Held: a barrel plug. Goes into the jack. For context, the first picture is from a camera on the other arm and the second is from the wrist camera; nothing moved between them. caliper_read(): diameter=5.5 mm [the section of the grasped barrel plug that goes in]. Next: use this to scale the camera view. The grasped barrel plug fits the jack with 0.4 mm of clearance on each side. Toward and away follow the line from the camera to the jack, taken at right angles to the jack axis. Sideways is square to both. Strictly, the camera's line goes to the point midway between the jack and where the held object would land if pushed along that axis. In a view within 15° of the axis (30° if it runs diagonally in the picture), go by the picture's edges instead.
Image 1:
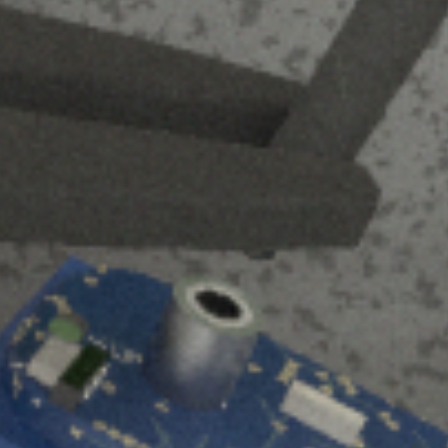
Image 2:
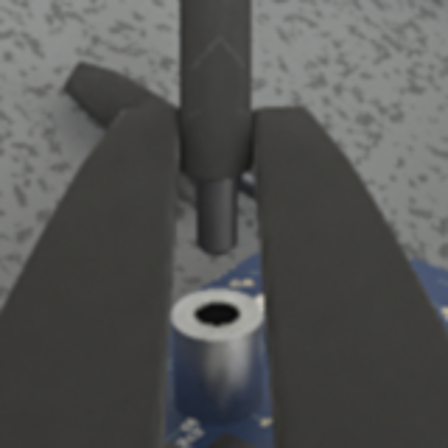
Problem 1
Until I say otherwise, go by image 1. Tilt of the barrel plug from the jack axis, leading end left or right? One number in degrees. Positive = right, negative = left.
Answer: -6
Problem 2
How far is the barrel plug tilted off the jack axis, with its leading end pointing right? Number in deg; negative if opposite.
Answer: -6
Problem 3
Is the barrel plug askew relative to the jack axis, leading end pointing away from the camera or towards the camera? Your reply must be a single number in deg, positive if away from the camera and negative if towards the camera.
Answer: -4
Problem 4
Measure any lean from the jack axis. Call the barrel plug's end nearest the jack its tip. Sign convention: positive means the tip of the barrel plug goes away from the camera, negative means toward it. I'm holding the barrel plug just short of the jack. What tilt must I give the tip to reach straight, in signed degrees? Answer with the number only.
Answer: 4
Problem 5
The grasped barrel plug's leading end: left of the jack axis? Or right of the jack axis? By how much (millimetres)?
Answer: 0.7 mm right
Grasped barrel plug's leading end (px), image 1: x=250, y=250
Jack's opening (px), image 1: x=219, y=305
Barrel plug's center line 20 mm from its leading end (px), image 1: x=332, y=119
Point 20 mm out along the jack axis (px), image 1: x=280, y=173
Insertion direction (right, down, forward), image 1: [-0.27, 0.82, 0.51]
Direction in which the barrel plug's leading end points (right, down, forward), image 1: [-0.39, 0.79, 0.47]
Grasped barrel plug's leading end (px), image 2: x=216, y=250
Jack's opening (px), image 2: x=217, y=314
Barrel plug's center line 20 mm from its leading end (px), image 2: x=215, y=99
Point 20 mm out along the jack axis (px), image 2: x=216, y=171
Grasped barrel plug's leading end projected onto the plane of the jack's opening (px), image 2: x=217, y=310
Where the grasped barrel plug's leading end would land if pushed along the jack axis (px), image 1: x=225, y=306
